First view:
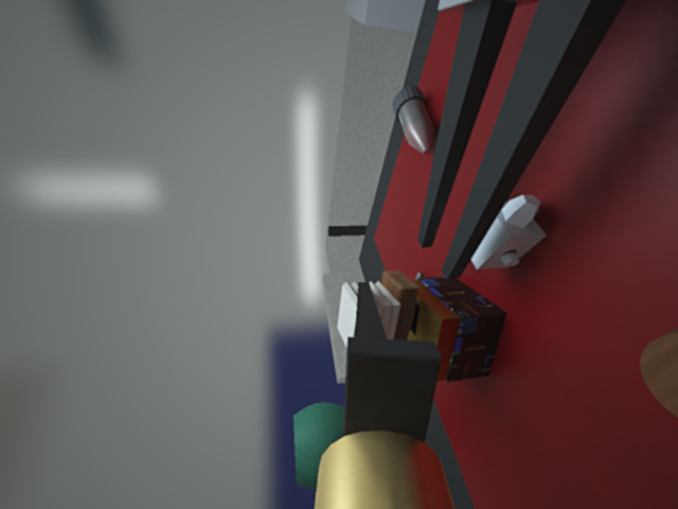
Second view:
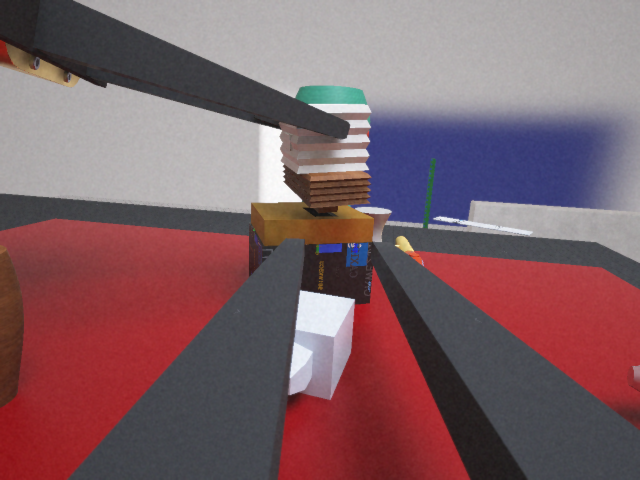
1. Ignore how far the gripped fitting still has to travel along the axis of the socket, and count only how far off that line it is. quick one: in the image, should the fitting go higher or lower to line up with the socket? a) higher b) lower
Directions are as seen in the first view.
b
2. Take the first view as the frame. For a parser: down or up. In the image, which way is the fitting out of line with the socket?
up
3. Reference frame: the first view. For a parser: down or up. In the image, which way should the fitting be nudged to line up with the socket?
down
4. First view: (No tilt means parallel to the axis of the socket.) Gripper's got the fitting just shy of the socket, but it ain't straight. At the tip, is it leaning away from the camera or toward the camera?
Away
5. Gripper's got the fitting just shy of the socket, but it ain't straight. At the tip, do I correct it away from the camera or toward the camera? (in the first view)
Toward
